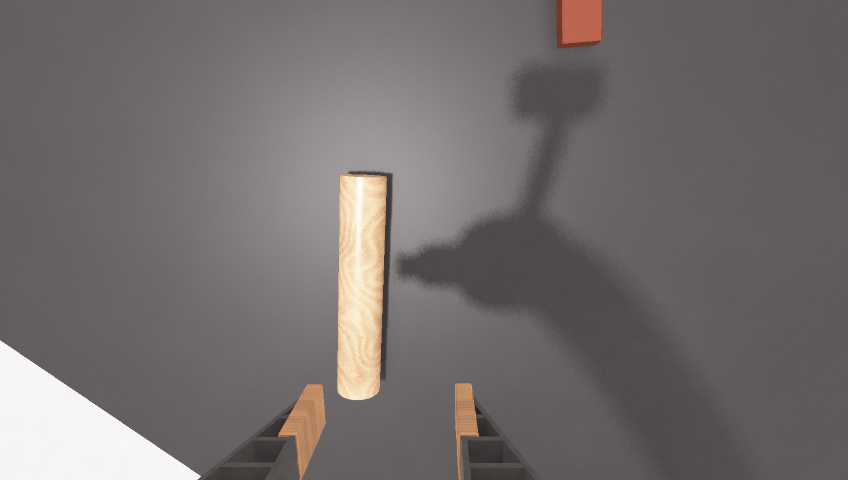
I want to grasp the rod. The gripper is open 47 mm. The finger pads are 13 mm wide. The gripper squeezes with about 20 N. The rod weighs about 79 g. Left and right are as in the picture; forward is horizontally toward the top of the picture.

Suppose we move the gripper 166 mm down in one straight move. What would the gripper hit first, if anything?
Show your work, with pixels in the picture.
Path of the gripper's tip: (389, 403) to (415, 275)
Height above the table: 177 mm to 11 mm
After 148 mm, a finger hits the rod at (371, 273).
Answer: The rod
